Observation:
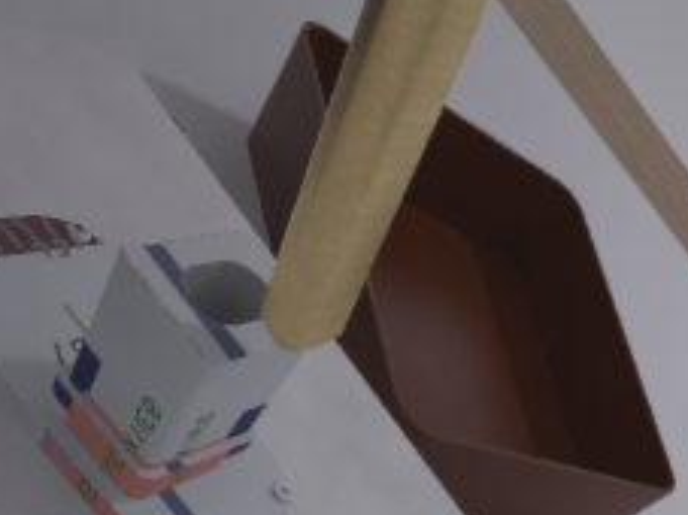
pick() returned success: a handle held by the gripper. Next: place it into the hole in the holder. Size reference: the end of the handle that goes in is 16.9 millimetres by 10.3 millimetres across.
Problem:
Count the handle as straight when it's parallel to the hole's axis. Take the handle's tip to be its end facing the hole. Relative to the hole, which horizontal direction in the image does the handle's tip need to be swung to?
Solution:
Left
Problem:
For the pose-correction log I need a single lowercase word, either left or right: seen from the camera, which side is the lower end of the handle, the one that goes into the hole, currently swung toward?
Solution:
right
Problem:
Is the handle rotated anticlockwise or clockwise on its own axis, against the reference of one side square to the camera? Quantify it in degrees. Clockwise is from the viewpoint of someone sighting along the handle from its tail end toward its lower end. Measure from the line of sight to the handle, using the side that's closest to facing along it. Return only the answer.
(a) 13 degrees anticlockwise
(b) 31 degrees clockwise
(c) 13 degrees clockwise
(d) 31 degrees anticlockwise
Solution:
b
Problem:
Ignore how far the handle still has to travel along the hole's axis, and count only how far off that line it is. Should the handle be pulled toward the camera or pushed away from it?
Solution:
pushed
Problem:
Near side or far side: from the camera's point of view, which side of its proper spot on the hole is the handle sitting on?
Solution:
Near side
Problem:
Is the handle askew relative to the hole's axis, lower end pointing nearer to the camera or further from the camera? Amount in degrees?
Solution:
nearer, 5 degrees
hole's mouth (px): (230, 292)
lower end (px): (296, 338)
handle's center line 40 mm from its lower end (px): (384, 113)
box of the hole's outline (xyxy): [181, 260, 274, 325]
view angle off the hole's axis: 50 degrees
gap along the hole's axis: 7.8 mm
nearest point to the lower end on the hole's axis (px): (247, 262)
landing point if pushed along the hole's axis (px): (277, 364)
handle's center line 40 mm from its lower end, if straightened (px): (422, 159)
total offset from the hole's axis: 15.2 mm
